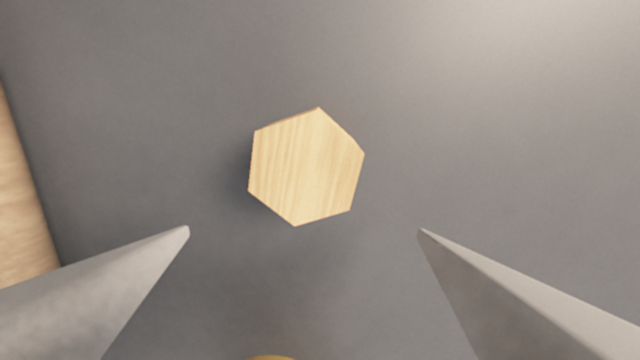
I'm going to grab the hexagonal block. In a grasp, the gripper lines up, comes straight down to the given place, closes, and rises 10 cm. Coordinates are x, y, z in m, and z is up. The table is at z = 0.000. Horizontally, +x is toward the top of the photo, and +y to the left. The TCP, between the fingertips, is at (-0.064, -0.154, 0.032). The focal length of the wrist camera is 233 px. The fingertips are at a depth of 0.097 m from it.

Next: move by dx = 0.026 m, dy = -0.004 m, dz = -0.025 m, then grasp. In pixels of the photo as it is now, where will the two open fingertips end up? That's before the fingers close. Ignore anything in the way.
(214, 156) and (412, 158)

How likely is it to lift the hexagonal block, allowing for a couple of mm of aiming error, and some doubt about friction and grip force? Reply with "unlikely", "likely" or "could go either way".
likely
